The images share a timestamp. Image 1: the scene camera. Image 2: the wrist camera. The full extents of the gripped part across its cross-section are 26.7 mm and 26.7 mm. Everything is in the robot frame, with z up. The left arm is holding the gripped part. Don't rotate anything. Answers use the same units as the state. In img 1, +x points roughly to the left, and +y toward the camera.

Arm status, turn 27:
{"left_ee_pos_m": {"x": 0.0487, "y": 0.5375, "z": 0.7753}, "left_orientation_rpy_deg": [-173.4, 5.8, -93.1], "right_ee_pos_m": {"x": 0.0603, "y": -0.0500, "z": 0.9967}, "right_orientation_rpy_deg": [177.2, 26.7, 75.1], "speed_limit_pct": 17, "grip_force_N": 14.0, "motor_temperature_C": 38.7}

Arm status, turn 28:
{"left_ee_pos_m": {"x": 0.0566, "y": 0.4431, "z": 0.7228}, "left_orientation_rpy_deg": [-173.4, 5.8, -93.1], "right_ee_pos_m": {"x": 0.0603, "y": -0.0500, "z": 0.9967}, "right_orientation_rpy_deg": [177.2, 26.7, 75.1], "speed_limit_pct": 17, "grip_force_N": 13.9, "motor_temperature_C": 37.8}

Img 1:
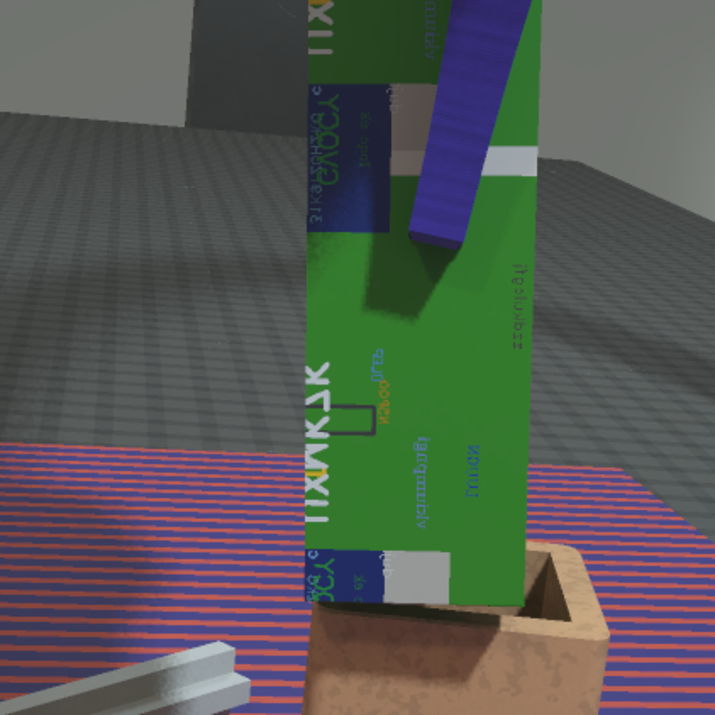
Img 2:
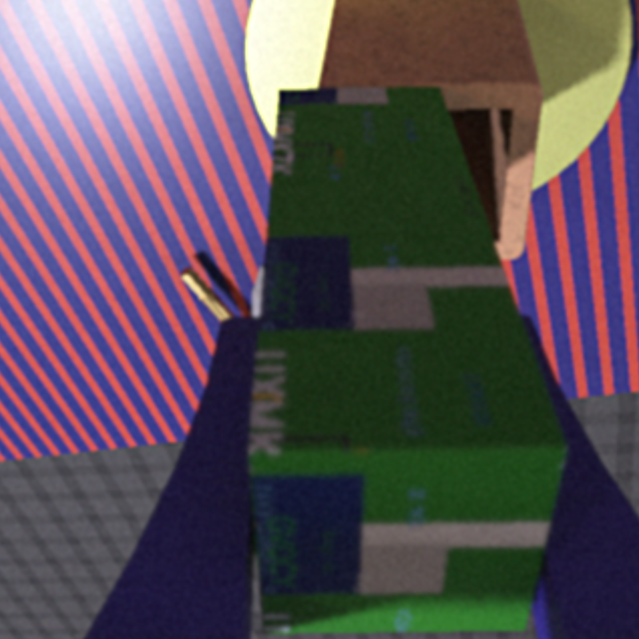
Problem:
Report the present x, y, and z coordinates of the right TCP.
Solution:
{"x": 0.0603, "y": -0.0500, "z": 0.9967}
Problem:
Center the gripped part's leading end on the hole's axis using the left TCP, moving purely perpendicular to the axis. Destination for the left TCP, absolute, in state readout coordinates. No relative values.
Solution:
{"x": 0.0504, "y": 0.4312, "z": 0.7228}
